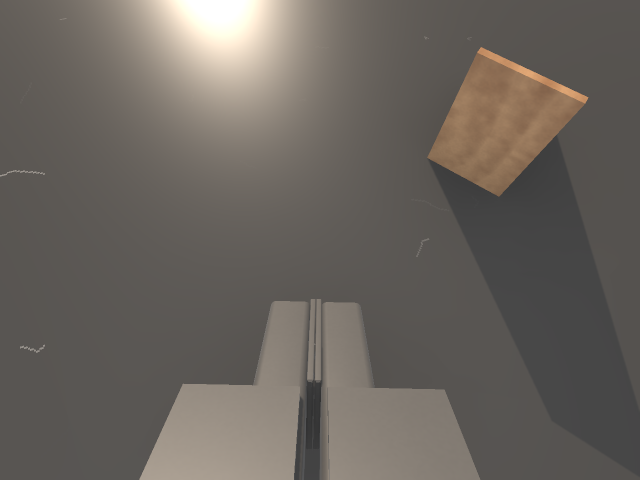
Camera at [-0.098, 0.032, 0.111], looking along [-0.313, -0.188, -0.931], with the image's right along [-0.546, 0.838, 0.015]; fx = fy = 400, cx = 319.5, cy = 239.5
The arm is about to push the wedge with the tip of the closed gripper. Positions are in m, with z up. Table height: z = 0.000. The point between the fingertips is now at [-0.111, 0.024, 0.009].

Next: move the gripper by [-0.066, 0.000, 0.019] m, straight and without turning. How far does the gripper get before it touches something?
About 0.060 m

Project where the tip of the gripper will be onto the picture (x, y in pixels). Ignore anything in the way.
[454, 99]

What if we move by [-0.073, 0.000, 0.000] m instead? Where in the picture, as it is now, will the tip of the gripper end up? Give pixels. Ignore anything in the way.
[445, 127]
